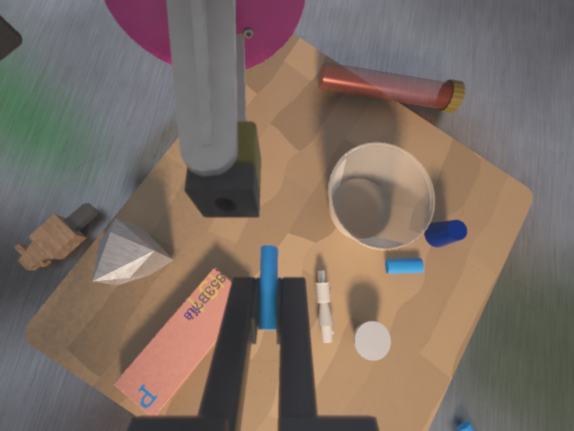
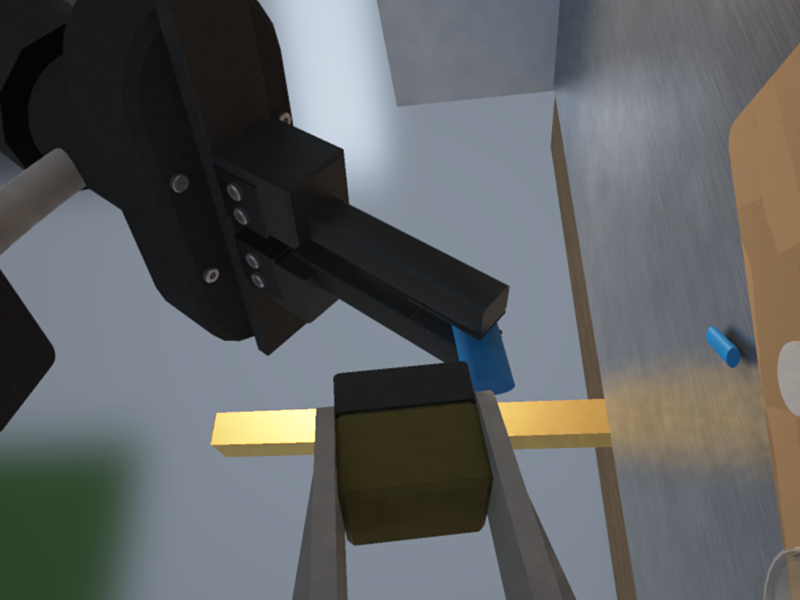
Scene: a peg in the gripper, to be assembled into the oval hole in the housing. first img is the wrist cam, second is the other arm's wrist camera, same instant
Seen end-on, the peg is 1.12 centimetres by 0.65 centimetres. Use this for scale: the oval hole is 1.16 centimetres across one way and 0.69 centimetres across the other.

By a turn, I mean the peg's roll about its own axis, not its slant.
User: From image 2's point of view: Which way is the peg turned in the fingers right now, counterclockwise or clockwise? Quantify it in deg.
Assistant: 6° clockwise
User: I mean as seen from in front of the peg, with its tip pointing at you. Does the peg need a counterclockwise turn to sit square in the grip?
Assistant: yes
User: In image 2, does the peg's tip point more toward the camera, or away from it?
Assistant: toward
